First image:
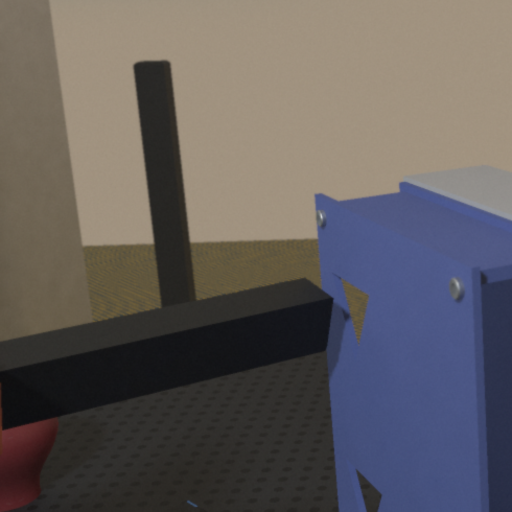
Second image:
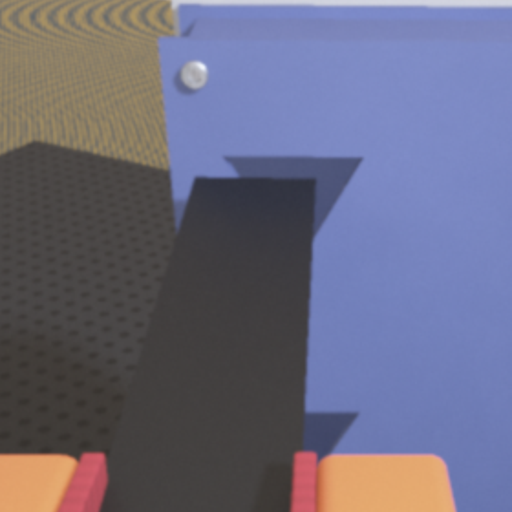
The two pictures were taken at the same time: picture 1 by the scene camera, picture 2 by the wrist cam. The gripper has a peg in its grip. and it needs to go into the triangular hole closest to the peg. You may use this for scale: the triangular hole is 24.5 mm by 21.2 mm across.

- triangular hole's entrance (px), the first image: (351, 309)
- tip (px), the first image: (323, 308)
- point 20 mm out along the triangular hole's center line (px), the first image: (276, 324)
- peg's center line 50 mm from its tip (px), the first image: (122, 353)
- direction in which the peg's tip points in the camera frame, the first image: [0.87, -0.18, 0.47]
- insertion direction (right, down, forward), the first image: [0.86, -0.15, 0.48]
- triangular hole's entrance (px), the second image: (294, 195)
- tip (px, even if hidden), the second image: (257, 208)
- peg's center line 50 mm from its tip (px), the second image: (230, 372)
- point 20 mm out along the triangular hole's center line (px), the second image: (290, 243)
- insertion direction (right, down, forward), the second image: [-0.03, -0.53, 0.85]
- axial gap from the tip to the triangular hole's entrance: 5.4 mm
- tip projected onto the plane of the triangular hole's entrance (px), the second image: (258, 196)
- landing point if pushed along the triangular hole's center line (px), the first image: (342, 304)
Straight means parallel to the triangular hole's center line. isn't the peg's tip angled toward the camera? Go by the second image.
yes
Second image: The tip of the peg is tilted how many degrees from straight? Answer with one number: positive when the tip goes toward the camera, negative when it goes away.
+2°
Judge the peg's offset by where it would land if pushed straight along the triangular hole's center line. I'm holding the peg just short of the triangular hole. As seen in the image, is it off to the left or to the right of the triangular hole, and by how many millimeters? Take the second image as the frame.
To the left, 6.2 mm
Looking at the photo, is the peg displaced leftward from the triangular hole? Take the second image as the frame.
Yes
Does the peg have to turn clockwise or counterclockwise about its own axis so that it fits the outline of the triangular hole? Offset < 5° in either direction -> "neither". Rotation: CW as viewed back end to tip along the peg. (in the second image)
neither
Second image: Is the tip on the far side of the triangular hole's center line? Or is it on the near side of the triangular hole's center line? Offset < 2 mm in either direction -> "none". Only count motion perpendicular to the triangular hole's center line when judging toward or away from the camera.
none
